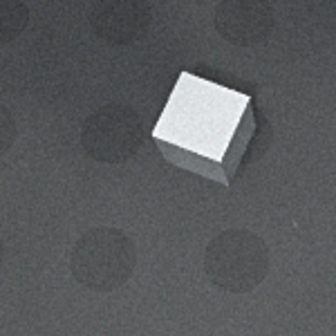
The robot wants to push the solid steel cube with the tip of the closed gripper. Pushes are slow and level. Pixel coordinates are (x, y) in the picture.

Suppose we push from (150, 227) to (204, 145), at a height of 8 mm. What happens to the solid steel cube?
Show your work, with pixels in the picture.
In the picture, it goes mostly up.
The center of mass is at (206, 130). Projected to the push's height, it's at (208, 136).
The push's line passes through the center of mass.
Pushing up, through the center of mass, slides it with almost no turn.
Answer: It slides along with almost no turn.
